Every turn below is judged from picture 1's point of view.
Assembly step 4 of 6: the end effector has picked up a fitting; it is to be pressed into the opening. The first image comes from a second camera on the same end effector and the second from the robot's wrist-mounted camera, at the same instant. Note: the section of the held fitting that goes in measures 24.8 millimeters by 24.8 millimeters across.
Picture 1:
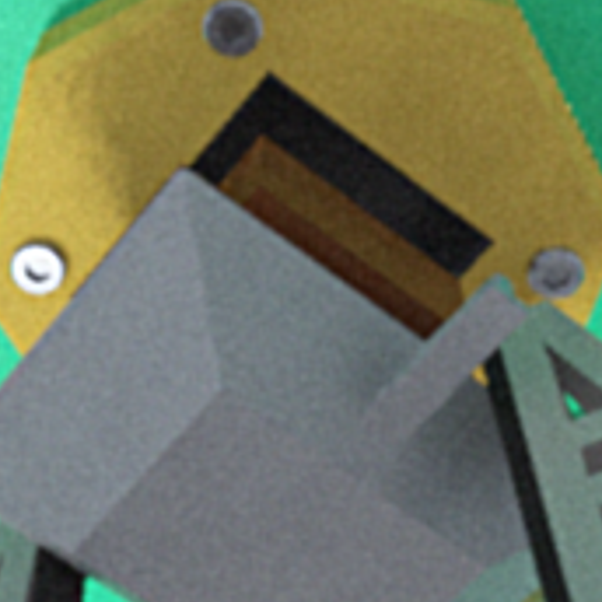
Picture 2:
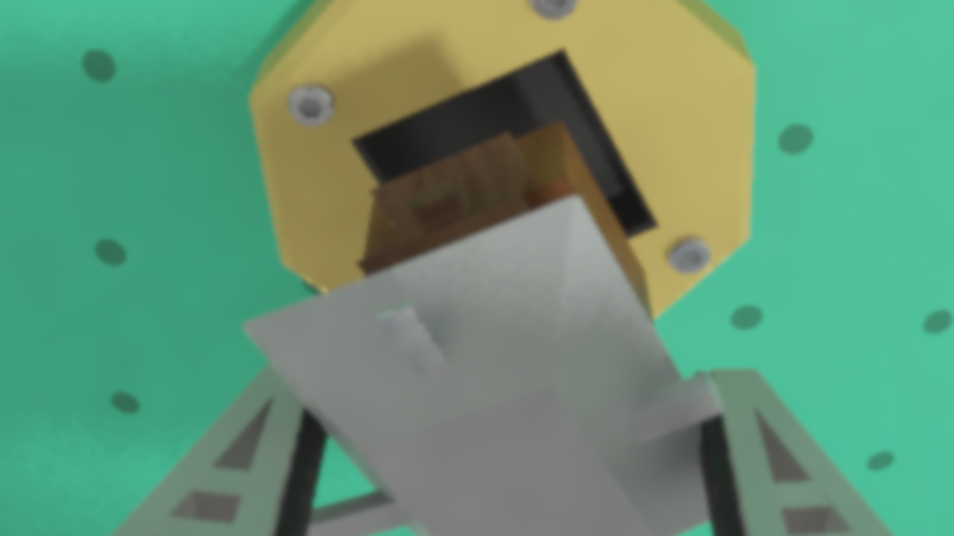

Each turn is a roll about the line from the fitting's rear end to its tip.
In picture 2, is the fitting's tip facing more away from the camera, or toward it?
away
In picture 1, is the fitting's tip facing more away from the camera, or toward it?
away
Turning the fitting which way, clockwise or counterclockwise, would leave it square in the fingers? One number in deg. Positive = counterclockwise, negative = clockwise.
-27.2
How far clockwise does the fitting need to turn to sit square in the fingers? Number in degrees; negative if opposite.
27.2
